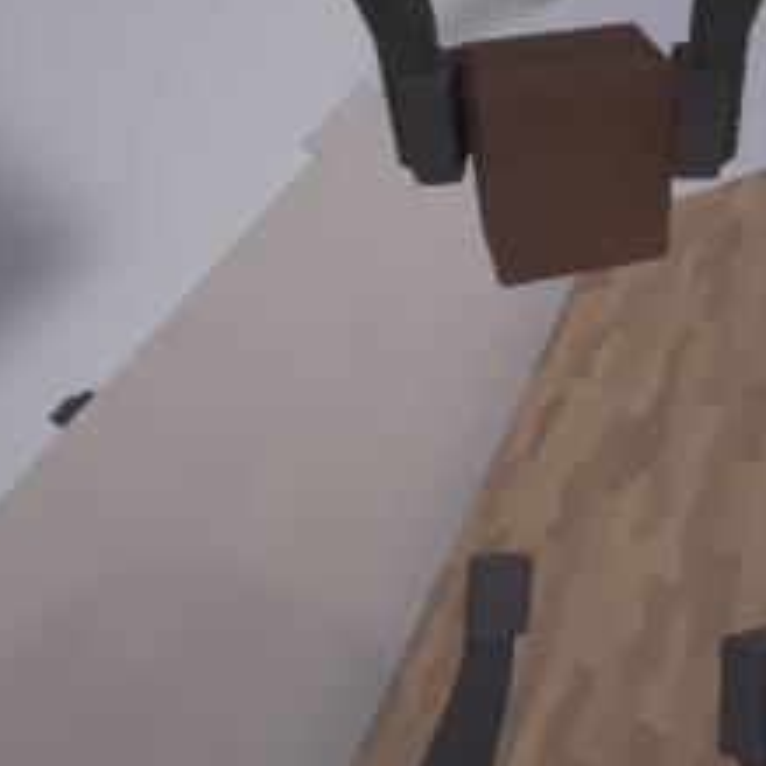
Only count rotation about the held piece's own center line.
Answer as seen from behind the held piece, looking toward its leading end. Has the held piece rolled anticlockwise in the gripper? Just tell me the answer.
Yes
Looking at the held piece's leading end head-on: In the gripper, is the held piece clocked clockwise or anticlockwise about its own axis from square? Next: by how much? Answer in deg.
16° clockwise
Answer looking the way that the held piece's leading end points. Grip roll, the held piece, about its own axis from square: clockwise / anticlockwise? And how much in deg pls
16° anticlockwise
